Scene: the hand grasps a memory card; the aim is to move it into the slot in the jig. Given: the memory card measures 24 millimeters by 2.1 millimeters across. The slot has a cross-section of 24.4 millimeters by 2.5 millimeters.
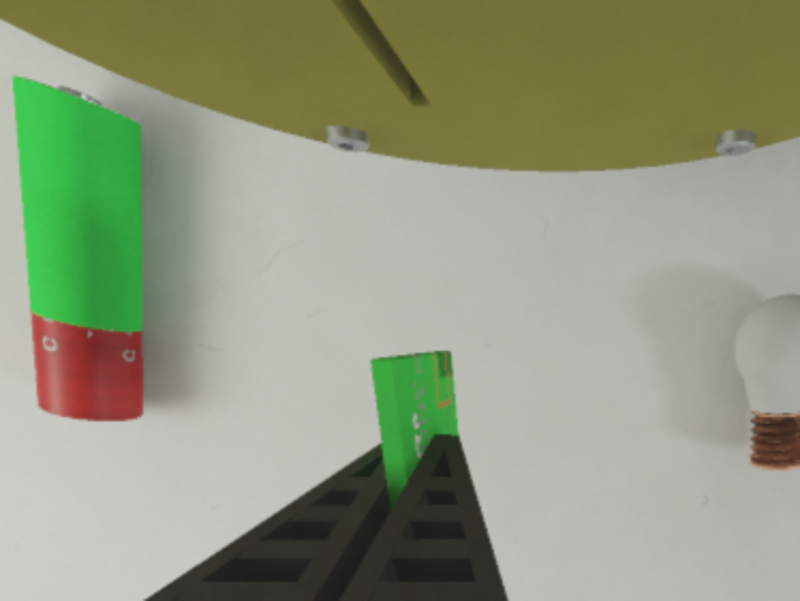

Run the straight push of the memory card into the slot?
Yes. It's lined up and straight, so slide it straight in.
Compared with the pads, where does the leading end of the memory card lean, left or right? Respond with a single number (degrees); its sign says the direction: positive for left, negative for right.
0
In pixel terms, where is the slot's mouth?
(385, 55)
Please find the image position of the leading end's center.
(418, 353)
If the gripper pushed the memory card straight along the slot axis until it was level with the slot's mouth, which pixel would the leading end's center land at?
(385, 55)
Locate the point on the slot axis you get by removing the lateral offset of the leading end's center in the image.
(418, 353)
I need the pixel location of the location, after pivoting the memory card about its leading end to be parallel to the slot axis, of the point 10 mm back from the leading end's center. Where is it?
(427, 435)
